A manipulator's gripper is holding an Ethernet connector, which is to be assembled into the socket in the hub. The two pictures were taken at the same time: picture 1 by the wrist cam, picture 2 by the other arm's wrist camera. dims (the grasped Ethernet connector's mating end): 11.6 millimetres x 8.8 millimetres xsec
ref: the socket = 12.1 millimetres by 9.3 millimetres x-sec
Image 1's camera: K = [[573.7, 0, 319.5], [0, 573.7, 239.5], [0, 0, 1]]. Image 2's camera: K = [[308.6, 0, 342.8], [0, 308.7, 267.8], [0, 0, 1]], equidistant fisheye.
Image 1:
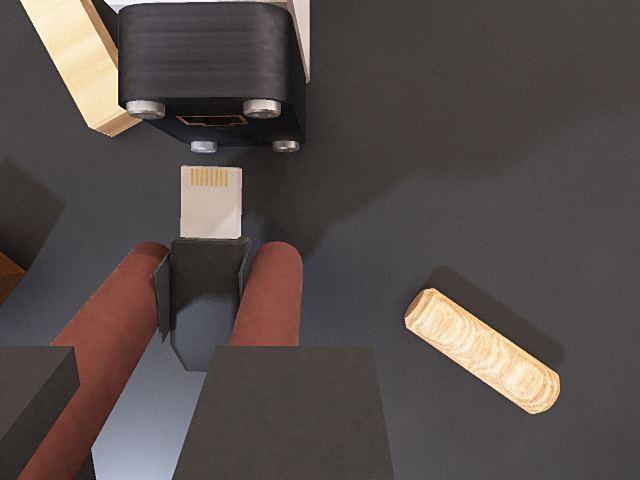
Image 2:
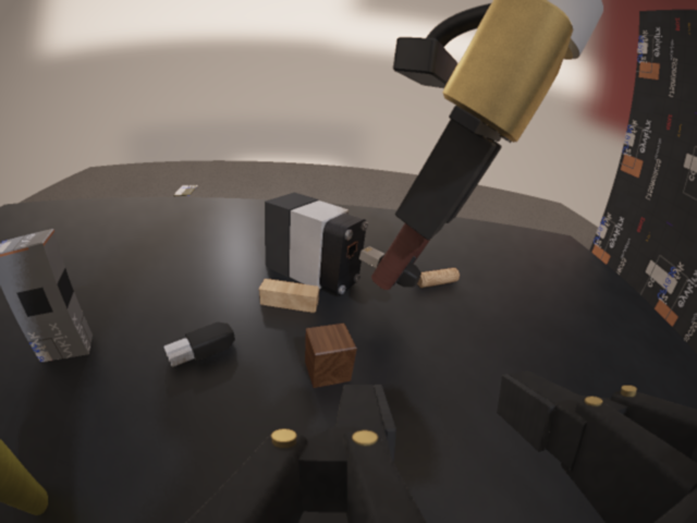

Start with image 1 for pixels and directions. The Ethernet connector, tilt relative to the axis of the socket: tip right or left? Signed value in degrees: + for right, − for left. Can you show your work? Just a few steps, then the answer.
Tip at (212, 166)
30 mm back along its center line: (210, 306)
If it were straight, that would be at (212, 309)
The difference has a component of 2.2 px left
At about 4.76 px/mm, that's 2.2 / 4.76 = 0.5 mm
Its back end leans asin(0.5 / 30) = 1° that way, so its tip points right
=> +1

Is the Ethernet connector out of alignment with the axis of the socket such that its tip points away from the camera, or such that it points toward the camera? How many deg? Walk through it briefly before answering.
Tip at (212, 166)
30 mm back along its center line: (210, 306)
If it were straight, that would be at (212, 309)
The difference has a component of 1.7 px away from the camera
At about 0.59 px/mm, that's 1.7 / 0.59 = 2.9 mm
Its back end leans asin(2.9 / 30) = 6° that way, so its tip points toward the camera
=> Toward, 6°

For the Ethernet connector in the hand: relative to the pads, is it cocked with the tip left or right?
Right

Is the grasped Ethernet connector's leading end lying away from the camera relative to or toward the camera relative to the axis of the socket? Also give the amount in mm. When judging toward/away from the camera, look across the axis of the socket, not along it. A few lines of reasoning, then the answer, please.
Image 1: tip at (212, 166), socket at (213, 120)
Image 2: tip at (364, 252), socket at (352, 248)
Let g be the gap along the axis, d the offset away from image 1's camera, and s the offset to the right in image 1
s ≈ -0.2 mm
In image 1 it looks 9.6 mm out along the axis: 0.98 g + 0.19 d = 9.6
In image 2 it looks -0.9 mm across the axis (down is positive): 0.96 d - 0.29 s = -0.9
Solving: g = 10.0 mm, d = -1.0 mm
=> Toward, 1.0 mm
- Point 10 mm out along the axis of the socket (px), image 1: (213, 167)
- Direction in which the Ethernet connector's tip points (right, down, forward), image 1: [0.03, -0.99, -0.10]
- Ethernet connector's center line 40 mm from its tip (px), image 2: (413, 277)
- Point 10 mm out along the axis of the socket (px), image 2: (364, 253)
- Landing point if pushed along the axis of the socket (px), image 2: (352, 247)
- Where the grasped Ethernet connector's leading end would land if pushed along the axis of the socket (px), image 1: (212, 119)
